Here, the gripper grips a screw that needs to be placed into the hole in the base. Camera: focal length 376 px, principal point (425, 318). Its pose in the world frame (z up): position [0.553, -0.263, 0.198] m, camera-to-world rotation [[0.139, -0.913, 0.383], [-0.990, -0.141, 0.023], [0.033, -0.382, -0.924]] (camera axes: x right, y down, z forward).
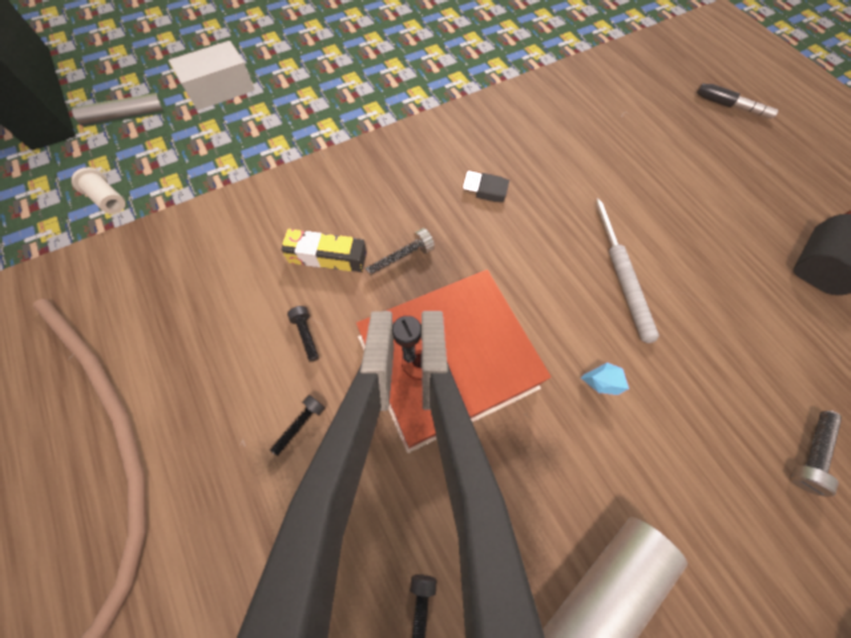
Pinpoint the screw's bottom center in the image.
(409, 356)

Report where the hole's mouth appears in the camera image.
(419, 360)

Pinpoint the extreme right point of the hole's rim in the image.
(427, 360)

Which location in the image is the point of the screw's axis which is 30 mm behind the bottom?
(406, 329)

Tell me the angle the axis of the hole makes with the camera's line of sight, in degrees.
16.3°

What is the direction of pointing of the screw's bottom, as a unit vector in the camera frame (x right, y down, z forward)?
[-0.01, 0.44, 0.90]

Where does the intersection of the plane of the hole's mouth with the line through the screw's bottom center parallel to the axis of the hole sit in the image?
(409, 359)

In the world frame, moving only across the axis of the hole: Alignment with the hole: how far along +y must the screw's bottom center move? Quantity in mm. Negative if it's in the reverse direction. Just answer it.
-4.7

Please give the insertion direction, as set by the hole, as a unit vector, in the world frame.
[0.00, 0.00, -1.00]

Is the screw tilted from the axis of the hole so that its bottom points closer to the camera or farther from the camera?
closer

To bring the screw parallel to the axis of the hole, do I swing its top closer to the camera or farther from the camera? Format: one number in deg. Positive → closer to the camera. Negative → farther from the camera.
3.7

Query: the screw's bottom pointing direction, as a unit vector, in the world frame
[-0.06, -0.03, -1.00]
